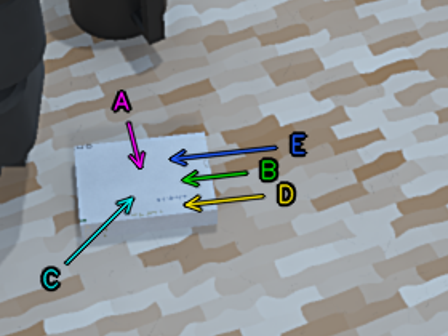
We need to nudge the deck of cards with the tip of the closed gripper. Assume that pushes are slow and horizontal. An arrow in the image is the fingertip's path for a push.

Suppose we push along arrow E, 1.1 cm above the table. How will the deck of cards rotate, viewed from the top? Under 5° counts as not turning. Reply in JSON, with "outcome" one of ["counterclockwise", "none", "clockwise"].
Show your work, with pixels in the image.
The push goes from [275, 147] to [171, 159].
In the image, it goes mostly left.
The center of mass is at [144, 184].
The push's line passes above the center of mass.
Pushing left, above the center of mass, turns it counterclockwise.
Answer: {"outcome": "counterclockwise"}
